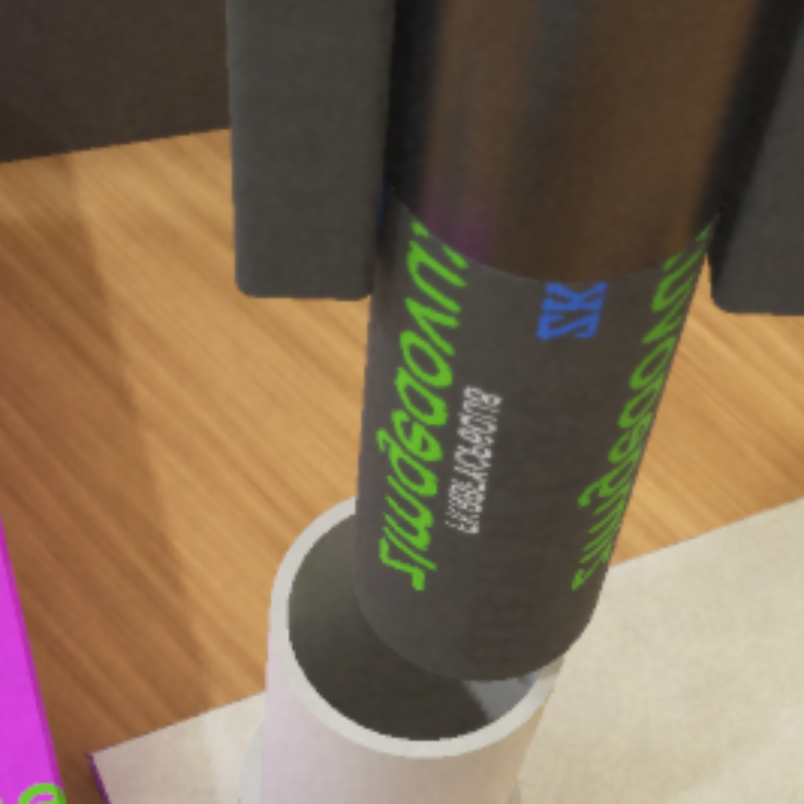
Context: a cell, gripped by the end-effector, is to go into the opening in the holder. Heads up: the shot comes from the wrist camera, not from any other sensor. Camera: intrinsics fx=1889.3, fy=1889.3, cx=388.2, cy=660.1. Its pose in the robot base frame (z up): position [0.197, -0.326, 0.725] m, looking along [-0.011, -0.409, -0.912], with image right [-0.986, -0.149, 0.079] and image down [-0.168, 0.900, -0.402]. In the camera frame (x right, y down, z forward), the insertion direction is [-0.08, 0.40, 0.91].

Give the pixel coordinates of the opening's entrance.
[419, 617]
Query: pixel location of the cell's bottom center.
[475, 572]
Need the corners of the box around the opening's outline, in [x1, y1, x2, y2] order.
[287, 500, 550, 740]
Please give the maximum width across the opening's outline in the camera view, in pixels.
265 px
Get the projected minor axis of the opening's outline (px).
238 px
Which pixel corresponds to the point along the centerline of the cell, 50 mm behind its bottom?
[568, 77]
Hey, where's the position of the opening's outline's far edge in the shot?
[448, 504]
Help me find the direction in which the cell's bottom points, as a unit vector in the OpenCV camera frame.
[-0.05, 0.45, 0.89]
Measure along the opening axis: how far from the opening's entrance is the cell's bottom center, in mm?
2.5 mm
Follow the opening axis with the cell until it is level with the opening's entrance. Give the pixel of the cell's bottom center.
[471, 587]
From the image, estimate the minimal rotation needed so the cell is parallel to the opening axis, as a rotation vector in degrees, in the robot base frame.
[-3, -2, 0]
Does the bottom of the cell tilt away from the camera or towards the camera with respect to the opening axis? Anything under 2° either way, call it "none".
Towards
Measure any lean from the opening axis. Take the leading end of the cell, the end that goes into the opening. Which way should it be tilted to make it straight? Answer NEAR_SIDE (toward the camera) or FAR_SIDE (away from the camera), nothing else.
FAR_SIDE
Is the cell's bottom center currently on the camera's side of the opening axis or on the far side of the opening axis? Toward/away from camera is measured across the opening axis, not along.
Far side
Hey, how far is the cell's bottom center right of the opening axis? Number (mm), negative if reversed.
3.2
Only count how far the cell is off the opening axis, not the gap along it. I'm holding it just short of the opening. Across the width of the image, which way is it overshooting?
To the right.
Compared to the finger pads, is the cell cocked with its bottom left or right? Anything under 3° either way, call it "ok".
ok
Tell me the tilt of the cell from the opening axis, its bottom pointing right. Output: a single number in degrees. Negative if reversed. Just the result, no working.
2
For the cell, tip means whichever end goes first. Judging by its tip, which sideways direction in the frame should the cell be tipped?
Left
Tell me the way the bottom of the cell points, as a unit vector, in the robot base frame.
[-0.03, 0.05, -1.00]
